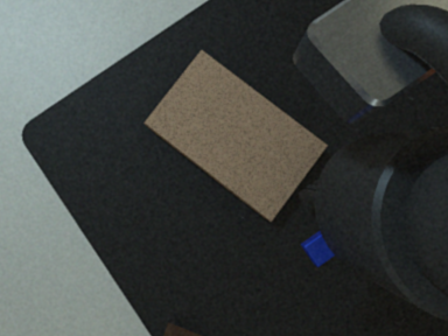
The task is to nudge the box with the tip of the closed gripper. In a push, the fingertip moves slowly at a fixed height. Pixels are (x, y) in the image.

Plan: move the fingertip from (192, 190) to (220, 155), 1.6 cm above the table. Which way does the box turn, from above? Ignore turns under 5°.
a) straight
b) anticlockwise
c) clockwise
a
